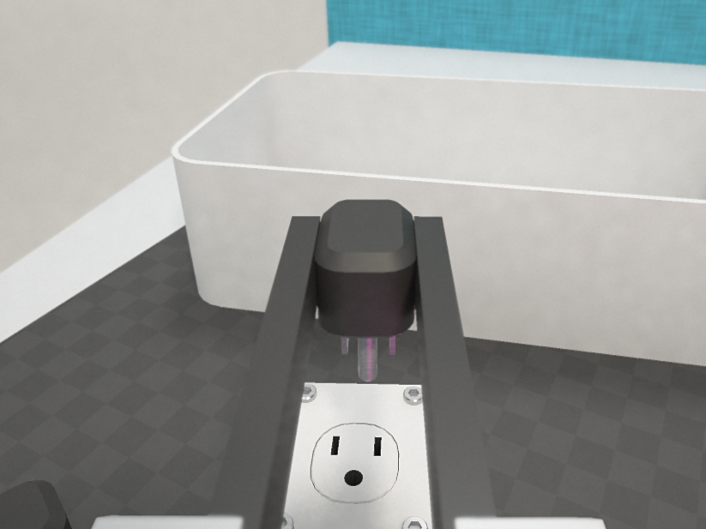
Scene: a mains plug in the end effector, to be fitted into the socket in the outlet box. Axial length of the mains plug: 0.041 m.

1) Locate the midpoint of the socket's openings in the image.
(355, 460)
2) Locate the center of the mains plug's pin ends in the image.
(368, 360)
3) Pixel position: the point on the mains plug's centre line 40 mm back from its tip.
(366, 227)
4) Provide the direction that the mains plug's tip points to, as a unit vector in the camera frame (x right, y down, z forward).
[0.00, 0.89, 0.46]
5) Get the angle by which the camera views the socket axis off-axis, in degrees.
39 degrees
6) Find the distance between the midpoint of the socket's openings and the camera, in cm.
19.4 cm
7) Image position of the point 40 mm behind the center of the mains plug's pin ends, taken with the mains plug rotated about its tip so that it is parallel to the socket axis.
(364, 230)
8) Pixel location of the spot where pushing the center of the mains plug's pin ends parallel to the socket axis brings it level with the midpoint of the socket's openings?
(371, 457)
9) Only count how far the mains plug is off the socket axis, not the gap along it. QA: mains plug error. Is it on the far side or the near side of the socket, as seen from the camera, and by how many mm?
Far side, 0.6 mm
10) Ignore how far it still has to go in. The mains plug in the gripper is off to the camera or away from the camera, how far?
Away from the camera, 0.6 mm.
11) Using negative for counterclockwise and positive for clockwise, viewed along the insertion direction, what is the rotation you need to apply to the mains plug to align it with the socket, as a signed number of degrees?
+2°
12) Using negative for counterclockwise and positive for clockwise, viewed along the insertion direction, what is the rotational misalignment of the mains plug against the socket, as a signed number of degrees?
-2°
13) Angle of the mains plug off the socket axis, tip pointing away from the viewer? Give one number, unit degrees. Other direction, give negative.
-2
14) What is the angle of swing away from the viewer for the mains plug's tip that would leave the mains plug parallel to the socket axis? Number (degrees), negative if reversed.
2
